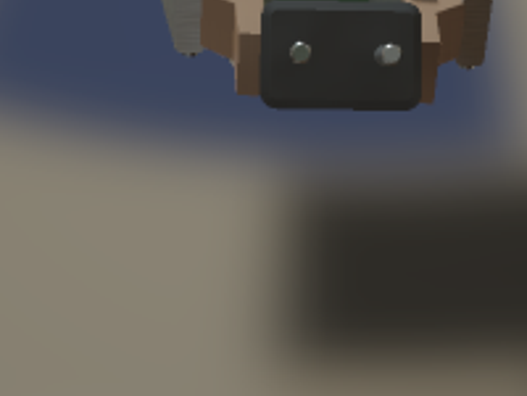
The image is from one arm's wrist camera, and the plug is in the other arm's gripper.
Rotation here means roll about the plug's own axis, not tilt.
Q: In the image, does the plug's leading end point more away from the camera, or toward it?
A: Toward
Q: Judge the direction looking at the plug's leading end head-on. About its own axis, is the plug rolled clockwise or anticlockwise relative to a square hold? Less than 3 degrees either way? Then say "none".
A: none
